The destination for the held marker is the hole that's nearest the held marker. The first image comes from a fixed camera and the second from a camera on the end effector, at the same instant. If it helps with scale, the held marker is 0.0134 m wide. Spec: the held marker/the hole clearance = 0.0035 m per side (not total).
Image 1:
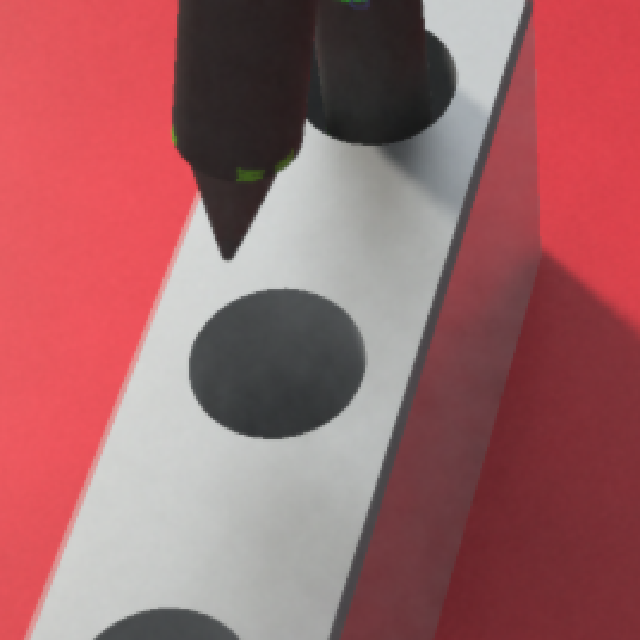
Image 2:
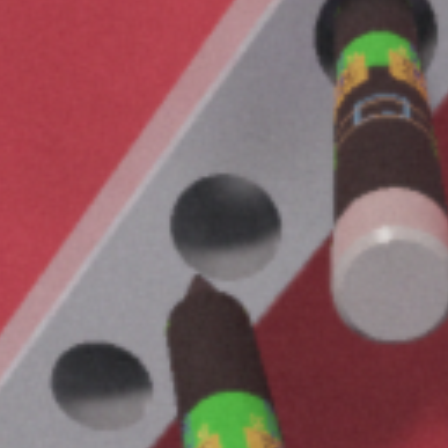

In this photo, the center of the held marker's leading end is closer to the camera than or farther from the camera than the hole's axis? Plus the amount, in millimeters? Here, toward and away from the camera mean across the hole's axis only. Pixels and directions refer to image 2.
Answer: 0.0 mm

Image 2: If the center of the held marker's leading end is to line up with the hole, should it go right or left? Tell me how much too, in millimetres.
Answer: 3.2 mm right

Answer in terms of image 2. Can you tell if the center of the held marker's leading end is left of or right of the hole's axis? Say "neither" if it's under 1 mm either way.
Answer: Left

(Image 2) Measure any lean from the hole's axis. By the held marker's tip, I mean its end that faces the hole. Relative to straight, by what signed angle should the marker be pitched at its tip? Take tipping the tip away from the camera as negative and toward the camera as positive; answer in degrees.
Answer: +3°

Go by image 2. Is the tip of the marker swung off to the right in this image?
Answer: No.
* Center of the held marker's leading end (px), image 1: (227, 256)
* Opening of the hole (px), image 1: (277, 362)
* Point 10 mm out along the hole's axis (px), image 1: (268, 313)
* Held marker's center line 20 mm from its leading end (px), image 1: (237, 130)
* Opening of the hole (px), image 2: (226, 229)
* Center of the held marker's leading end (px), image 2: (197, 277)
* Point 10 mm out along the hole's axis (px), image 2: (221, 252)
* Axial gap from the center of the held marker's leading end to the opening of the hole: 21.8 mm
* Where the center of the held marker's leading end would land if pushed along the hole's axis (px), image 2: (208, 225)
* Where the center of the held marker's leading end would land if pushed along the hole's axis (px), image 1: (249, 367)
